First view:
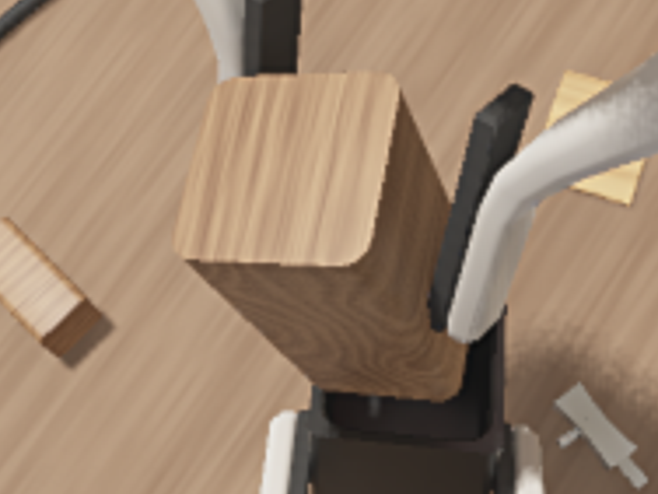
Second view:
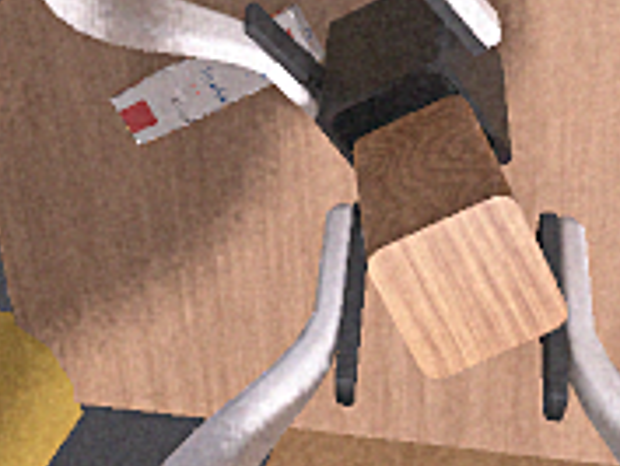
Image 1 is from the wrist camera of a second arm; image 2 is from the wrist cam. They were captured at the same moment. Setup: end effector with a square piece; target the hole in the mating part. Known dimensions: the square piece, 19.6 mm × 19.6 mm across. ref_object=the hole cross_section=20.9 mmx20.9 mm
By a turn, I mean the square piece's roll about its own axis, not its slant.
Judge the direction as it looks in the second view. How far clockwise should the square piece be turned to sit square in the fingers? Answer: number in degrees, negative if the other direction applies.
27

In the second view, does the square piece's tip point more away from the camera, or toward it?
away

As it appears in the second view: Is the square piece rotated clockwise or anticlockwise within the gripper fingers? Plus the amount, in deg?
anticlockwise, 27 degrees

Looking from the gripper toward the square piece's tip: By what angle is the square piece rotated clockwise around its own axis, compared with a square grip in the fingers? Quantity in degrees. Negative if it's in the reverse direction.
-27
